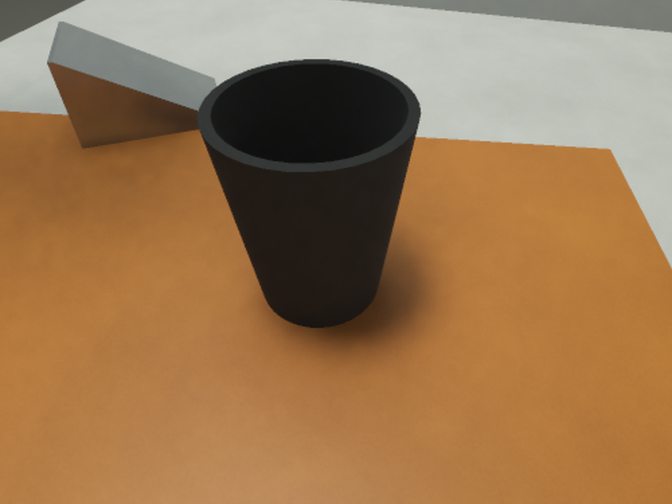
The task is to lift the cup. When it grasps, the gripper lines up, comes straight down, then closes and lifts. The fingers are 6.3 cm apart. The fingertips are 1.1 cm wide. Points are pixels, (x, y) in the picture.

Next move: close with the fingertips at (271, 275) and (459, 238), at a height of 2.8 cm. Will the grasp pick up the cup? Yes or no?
No
